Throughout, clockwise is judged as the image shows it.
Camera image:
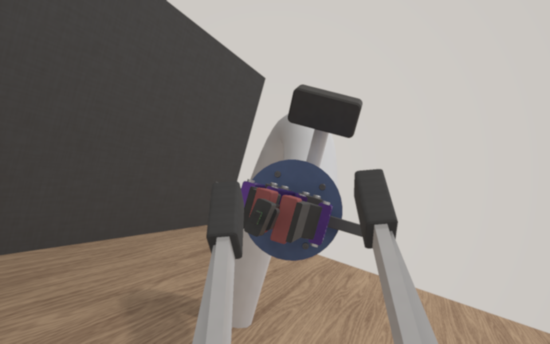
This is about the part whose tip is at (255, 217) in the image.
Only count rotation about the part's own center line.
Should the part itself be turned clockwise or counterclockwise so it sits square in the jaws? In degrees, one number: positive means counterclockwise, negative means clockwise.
7
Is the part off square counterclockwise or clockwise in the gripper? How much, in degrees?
Clockwise, 7°
